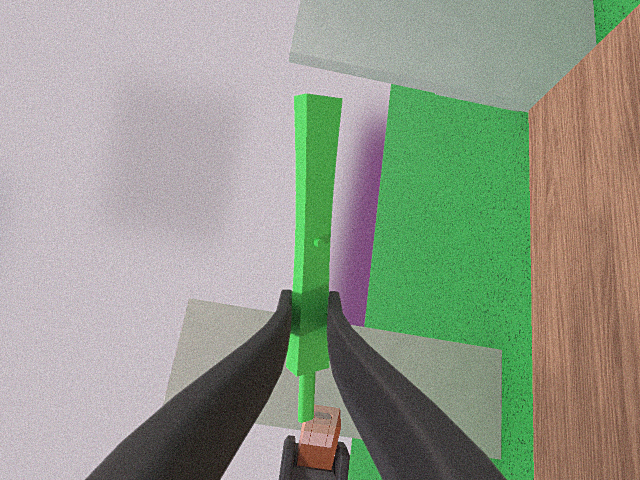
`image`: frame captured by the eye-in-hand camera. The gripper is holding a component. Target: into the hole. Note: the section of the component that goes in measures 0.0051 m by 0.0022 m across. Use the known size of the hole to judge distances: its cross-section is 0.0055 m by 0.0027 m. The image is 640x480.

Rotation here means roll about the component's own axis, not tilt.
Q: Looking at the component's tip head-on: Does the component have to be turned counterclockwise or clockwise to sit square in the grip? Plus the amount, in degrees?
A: Counterclockwise, 32.0 degrees
